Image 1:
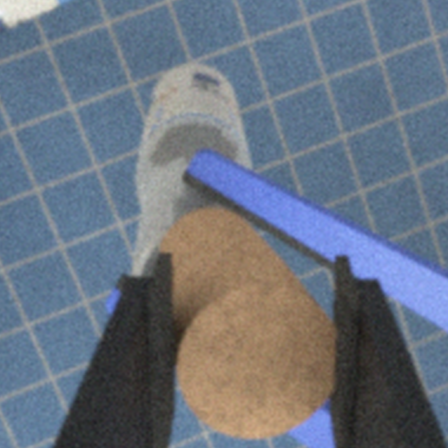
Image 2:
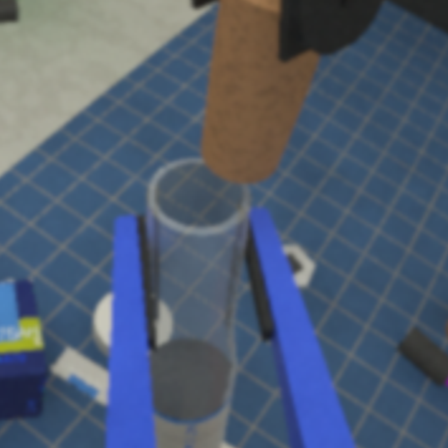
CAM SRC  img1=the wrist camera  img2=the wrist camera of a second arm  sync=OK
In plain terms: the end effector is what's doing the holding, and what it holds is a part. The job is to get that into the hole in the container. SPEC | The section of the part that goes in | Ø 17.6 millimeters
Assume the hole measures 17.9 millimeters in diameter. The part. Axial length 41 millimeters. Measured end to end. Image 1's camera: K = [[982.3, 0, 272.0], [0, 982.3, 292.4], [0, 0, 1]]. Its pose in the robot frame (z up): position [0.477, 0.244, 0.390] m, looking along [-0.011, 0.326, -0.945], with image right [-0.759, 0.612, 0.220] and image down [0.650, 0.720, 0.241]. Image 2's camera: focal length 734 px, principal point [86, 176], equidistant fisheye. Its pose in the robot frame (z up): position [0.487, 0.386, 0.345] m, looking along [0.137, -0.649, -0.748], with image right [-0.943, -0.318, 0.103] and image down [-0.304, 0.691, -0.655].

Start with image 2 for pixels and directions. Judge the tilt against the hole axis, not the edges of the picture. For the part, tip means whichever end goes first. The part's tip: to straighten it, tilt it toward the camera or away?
Toward, by 4°.
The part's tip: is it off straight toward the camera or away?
Away, by 4°.
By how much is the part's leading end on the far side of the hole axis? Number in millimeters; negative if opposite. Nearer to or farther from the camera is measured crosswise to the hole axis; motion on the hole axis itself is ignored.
4
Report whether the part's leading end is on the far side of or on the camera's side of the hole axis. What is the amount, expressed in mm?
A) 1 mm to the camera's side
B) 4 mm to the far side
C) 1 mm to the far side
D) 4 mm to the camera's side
B
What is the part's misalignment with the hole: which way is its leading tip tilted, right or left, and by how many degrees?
Left, 6 degrees
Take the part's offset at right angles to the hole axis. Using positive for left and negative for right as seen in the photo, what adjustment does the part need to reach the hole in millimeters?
+7 mm
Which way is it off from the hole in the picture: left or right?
Right
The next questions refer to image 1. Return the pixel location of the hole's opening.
[194, 286]
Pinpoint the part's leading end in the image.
[210, 257]
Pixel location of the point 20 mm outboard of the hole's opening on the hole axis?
[194, 336]
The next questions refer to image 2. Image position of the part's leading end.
[240, 153]
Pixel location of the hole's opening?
[199, 193]
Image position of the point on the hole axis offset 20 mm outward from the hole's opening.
[203, 117]
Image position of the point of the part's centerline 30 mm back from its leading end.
[270, 32]
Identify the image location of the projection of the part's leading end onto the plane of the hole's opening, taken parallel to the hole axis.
[236, 183]
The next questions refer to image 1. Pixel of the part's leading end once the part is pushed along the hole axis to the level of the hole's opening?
[209, 240]
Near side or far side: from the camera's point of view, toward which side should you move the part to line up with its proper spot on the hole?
Far side
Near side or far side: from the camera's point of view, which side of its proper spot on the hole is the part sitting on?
Near side
